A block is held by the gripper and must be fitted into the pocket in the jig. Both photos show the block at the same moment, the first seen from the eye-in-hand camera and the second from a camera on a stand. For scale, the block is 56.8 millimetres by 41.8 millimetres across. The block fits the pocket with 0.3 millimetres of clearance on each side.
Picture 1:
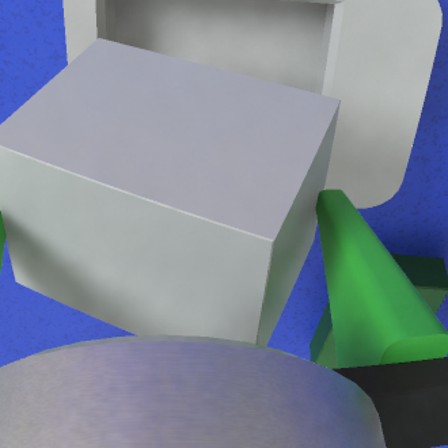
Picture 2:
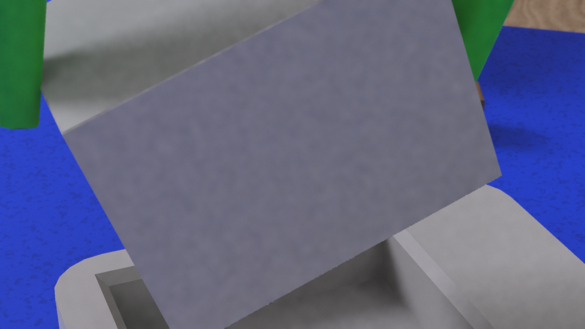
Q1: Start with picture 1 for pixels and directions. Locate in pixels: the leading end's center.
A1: [209, 142]
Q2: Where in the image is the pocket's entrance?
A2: [215, 73]
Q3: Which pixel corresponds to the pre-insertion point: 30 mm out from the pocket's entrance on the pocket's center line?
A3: [207, 145]
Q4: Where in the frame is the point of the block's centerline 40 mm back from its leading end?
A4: [126, 258]
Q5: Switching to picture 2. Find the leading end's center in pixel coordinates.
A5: [296, 198]
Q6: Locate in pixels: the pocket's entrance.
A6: [289, 304]
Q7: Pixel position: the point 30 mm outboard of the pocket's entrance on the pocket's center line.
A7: [286, 158]
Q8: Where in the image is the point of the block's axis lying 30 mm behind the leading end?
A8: [234, 54]
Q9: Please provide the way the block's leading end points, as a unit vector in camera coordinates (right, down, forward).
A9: [0.32, 0.76, 0.57]
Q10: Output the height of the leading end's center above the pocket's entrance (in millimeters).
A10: 24.2 mm
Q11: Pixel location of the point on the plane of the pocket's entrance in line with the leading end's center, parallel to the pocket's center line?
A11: [298, 315]
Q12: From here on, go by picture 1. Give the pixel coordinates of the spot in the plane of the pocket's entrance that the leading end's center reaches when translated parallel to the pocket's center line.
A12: [215, 85]
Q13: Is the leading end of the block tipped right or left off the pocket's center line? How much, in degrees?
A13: Right, 19°
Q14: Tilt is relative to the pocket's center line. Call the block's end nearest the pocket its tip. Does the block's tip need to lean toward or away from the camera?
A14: It needs to lean away from the camera.
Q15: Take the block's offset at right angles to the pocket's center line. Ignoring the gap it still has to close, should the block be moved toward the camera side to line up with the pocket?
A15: Yes
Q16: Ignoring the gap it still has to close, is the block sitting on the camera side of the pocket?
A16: No
